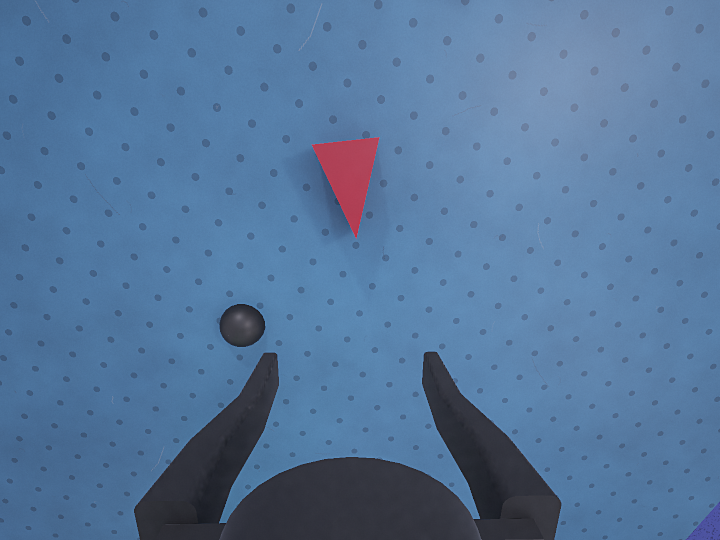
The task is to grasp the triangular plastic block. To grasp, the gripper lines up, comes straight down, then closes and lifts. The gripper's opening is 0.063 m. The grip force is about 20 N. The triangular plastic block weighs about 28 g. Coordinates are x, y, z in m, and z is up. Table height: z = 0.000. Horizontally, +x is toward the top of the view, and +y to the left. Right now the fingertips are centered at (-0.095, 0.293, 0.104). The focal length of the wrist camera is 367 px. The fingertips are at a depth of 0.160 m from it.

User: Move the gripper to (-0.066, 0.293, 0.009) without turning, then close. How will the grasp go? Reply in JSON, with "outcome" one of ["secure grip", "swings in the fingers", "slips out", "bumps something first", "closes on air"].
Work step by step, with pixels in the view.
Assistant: Open fingertips: (302, 253) and (397, 253)
Their height above the table: 0.009 m
Way in: clear.
Between the pads: nothing. They close 0.005 m to the side of it.
Answer: {"outcome": "closes on air"}

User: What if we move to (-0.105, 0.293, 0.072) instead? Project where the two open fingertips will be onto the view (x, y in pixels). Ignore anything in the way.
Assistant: (290, 354) and (410, 353)

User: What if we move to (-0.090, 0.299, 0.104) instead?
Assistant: (262, 361) and (408, 360)

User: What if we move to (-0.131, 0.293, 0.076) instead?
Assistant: (292, 402) and (409, 401)

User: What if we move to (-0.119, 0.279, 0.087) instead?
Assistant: (314, 395) and (440, 394)
